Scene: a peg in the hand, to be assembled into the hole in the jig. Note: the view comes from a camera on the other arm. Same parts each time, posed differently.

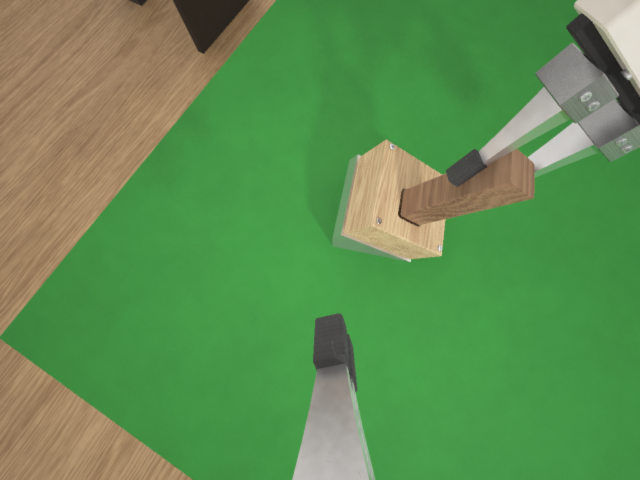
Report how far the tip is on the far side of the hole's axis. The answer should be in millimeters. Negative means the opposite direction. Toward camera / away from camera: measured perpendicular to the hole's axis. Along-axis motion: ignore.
0.0
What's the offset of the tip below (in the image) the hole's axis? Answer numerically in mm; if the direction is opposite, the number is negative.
0.0
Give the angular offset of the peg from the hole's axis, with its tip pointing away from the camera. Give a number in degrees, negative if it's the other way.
0
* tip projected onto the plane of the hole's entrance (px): [411, 207]
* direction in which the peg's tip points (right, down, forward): [-0.50, 0.13, 0.86]
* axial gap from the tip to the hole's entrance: 1.6 mm

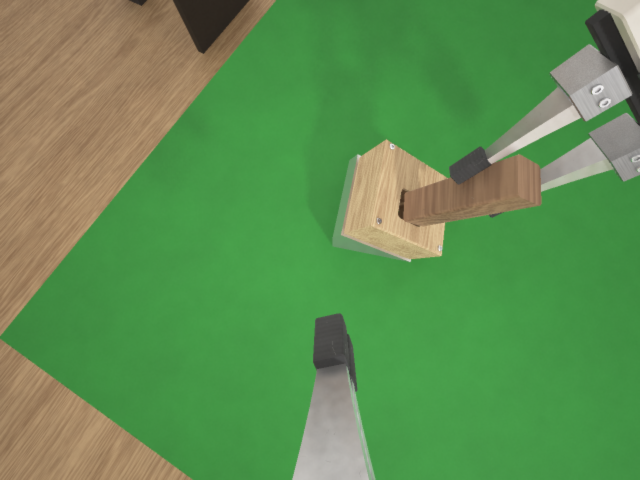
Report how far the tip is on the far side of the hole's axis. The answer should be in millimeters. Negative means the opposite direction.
-2.9
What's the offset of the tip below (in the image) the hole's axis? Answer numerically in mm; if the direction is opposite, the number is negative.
2.3
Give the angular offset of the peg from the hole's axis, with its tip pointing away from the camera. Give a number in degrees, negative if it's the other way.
1
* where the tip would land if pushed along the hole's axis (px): [410, 211]
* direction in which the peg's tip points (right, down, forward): [-0.49, 0.09, 0.87]
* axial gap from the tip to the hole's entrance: 5.6 mm
